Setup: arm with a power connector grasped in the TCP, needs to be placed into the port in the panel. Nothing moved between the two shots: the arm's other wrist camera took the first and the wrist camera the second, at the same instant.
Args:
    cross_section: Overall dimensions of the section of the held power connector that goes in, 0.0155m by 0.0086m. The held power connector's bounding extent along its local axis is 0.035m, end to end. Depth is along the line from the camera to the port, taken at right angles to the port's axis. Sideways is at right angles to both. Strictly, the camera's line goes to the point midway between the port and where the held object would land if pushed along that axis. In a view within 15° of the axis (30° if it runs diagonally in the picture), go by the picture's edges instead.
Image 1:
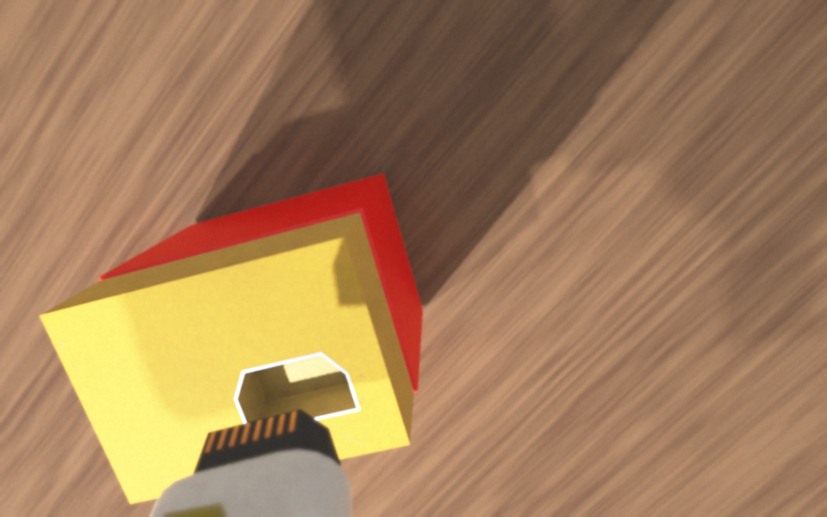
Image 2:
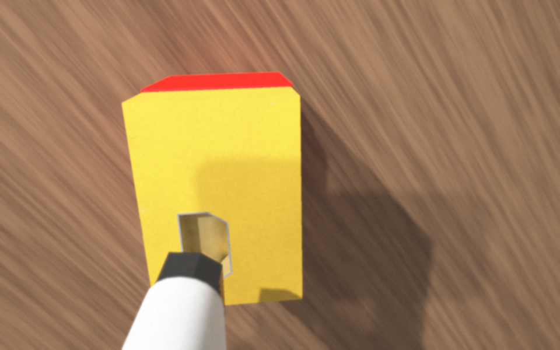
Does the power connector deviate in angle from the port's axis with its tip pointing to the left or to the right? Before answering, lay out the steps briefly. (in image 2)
Tip at [199, 288]
10 mm back along its center line: [185, 336]
If it were straight, that would be at [191, 329]
The difference has a component of 4.8 px to the left
At about 6.94 px/mm, that's 4.8 / 6.94 = 0.7 mm
Its back end leans asin(0.7 / 10) = 4° that way, so its tip points to the right
Answer: right
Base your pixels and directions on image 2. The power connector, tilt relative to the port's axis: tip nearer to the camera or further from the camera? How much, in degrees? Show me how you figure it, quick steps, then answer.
If it were straight, the power connector would be seen about 35° from end-on
It's seen about 43° from end-on
Its back end leans 43 - 35 = 8° further from the camera, so its tip points nearer to the camera
Answer: nearer, 8 deg
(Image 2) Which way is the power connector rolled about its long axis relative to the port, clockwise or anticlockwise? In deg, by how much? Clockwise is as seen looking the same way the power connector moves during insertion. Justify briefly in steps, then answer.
Across its tip, its midline runs from [173, 288] to [224, 289]
Matched to the port, that would run from [174, 288] to [224, 288]
So it's rolled about 2° clockwise
Answer: clockwise, 2 deg
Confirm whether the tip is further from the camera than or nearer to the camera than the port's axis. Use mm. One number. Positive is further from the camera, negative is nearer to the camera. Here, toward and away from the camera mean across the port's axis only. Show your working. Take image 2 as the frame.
Image 2: tip at [199, 288], port at [205, 249]
Image 1: tip at [266, 448], port at [292, 392]
Let g be the gap along the axis, d the offset away from image 2's camera, and s the offset to the right in image 2
s ≈ 0.0 mm
In image 2 it looks 6.5 mm out along the axis: 0.5 g + 0.87 d = 6.5
In image 1 it looks 7.0 mm out along the axis: 0.54 g - 0.38 d - 0.75 s = 7.0
Solving: g = 13.0 mm, d = 0.0 mm
Answer: 0.0
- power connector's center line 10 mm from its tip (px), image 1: [253, 514]
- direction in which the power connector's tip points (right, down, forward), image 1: [-0.10, -0.35, 0.93]
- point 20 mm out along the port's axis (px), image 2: [193, 315]
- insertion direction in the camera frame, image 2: [-0.09, -0.32, 0.94]
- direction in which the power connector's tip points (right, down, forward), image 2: [0.01, -0.44, 0.90]
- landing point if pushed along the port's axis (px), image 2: [206, 250]
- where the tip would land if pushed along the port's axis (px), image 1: [293, 392]
